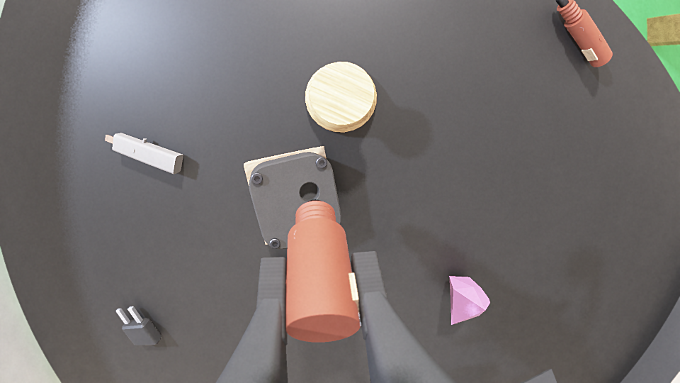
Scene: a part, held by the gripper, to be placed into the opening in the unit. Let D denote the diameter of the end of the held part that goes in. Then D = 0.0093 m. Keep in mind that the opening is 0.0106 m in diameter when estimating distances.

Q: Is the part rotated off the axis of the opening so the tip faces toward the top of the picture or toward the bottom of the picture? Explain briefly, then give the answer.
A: Tip at (315, 206)
50 mm back along its center line: (321, 307)
If it were straight, that would be at (349, 253)
The difference has a component of 59.5 px toward the bottom of the picture
At about 2.73 px/mm, that's 59.5 / 2.73 = 21.8 mm
Its tail end leans asin(21.8 / 50) = 26° that way, so its tip points toward the top of the picture
Final answer: up

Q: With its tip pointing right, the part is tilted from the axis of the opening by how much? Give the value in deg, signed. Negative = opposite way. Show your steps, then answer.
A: Tip at (315, 206)
50 mm back along its center line: (321, 307)
If it were straight, that would be at (349, 253)
The difference has a component of 23.9 px left
At about 3.2 px/mm, that's 23.9 / 3.2 = 7.5 mm
Its tail end leans asin(7.5 / 50) = 9° that way, so its tip points right
Final answer: 9

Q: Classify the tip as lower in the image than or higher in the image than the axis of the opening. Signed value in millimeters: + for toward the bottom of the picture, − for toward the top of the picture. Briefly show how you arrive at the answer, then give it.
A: Tip at (315, 206), opening at (309, 192)
Gap along the axis ≈ 22.1 mm
Pushed straight in, it lands at (306, 195)
Its miss has a component of 2.9 px toward the bottom of the picture
Scale that way ≈ 1.85 px/mm
Offset = 2.9 / 1.85 = 1.6 mm
Final answer: 1.6

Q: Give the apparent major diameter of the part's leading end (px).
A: 19 px

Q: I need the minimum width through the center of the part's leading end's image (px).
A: 14 px

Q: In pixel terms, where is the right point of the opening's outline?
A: (319, 191)

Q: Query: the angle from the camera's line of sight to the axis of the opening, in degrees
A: 16°
